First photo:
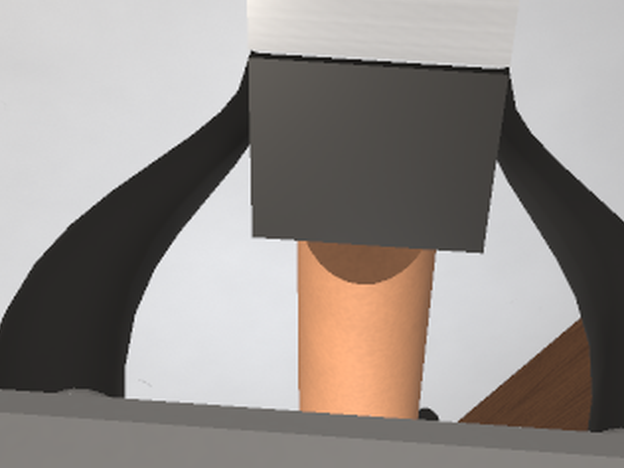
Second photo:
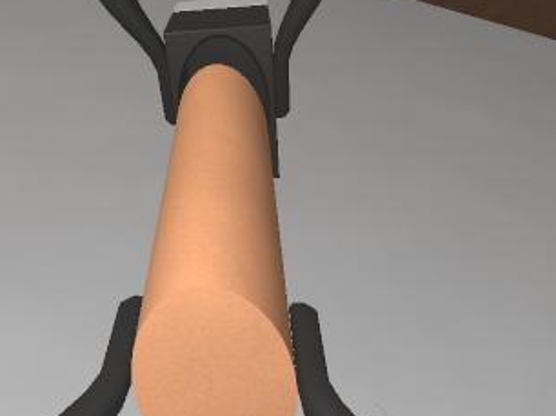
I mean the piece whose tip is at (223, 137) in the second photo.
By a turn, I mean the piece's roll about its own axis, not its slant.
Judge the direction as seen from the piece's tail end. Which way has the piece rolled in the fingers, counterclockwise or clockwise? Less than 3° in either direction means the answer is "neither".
Counterclockwise
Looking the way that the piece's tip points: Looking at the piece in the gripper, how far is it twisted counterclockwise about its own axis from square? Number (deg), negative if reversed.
9
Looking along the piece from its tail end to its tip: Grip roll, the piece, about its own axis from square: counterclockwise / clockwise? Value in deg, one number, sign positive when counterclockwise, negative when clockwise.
9
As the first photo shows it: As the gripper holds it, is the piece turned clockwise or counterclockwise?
Clockwise
